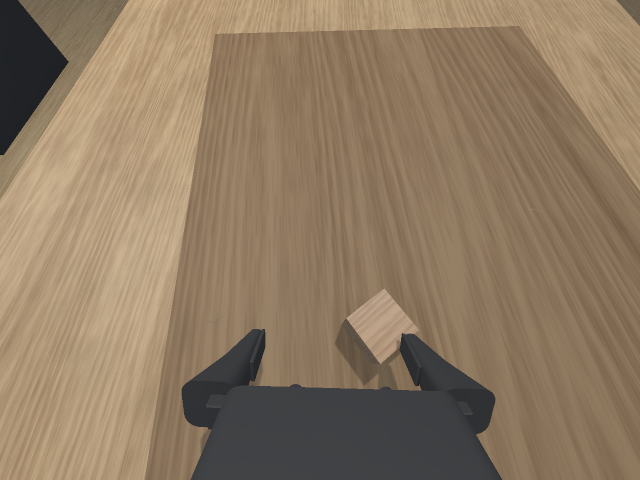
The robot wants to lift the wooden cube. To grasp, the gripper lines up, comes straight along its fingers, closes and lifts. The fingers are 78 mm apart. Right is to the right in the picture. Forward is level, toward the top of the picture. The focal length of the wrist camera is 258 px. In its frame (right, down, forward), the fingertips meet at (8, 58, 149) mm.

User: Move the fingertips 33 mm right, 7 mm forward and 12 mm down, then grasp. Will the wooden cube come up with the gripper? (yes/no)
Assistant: yes

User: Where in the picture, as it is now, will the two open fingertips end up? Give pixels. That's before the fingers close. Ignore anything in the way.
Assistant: (321, 327) and (444, 331)

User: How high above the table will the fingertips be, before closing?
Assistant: 23 mm

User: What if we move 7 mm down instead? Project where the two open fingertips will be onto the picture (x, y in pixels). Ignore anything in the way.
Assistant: (267, 338) and (396, 341)
